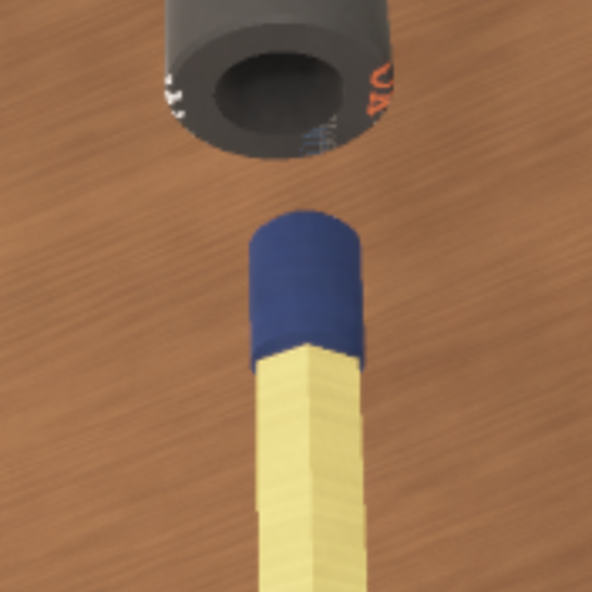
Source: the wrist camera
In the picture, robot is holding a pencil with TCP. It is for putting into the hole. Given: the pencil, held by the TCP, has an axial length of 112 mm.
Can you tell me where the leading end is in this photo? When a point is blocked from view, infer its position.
[304, 234]

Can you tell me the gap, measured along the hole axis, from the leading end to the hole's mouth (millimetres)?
7.9 mm

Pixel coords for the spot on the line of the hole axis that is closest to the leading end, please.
[285, 191]

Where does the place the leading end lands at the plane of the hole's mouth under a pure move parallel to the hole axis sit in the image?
[299, 139]

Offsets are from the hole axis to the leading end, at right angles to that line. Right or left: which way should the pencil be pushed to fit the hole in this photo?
It should be pushed to the left.

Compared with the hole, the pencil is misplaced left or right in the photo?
Right

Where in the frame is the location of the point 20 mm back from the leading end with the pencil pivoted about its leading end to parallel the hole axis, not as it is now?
[318, 499]

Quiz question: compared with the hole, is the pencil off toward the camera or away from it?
Away from it

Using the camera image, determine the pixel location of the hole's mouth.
[280, 94]

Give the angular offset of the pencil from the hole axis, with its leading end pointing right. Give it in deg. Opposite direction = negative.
1

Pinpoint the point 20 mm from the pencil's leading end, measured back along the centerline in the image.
[310, 494]
